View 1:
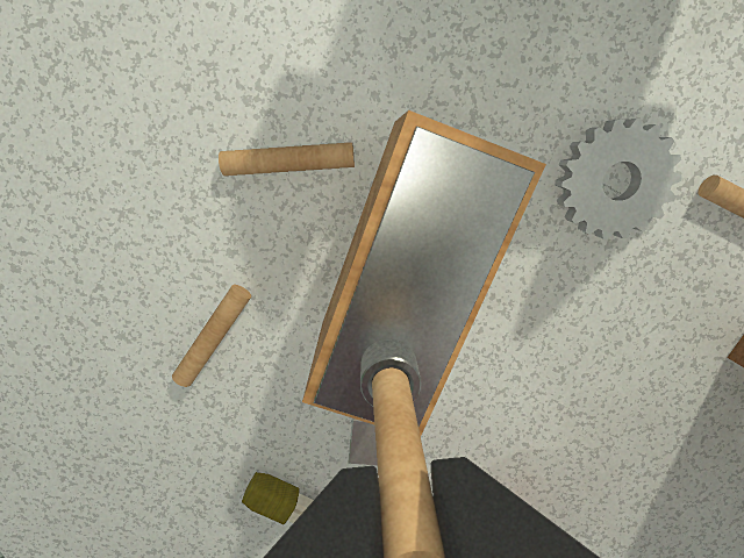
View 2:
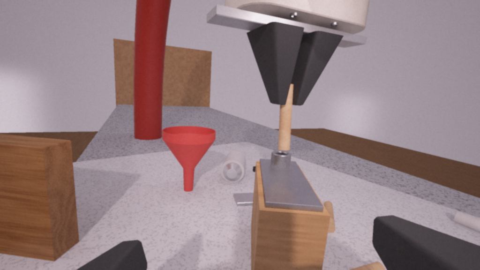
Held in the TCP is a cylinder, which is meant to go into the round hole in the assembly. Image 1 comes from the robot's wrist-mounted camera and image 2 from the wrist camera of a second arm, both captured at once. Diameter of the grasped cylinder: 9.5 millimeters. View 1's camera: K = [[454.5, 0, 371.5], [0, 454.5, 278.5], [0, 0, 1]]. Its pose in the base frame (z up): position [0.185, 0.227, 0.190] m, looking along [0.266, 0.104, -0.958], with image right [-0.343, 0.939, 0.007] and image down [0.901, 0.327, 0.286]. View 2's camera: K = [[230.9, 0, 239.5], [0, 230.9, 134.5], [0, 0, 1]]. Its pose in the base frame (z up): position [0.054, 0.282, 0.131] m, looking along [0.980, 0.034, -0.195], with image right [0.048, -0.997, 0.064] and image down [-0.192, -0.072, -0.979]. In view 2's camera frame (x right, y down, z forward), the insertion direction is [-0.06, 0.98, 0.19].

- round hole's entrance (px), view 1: (390,385)
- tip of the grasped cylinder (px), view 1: (390,384)
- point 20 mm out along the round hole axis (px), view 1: (394,431)
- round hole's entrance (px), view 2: (281,153)
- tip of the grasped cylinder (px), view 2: (283,149)
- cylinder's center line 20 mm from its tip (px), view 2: (285,124)
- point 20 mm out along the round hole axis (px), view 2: (283,129)
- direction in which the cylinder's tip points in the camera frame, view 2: [-0.02, 0.99, 0.16]
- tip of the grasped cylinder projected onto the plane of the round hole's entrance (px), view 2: (283,154)
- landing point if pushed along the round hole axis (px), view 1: (389,376)
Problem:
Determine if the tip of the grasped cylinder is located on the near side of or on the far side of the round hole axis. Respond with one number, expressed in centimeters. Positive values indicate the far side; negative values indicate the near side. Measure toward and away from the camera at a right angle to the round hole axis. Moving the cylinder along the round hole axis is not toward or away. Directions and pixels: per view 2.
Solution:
-0.23
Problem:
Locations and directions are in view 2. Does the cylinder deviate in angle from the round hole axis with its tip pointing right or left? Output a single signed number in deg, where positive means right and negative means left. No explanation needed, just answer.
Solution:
3
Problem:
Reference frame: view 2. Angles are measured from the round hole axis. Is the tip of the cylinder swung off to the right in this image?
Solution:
Yes.
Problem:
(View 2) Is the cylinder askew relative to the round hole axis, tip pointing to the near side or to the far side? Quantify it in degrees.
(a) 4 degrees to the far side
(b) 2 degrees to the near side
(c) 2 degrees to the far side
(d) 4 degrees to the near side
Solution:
b
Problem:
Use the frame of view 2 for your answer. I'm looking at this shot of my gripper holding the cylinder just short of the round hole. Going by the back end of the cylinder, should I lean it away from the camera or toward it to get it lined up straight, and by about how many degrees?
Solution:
Toward the camera, 2°
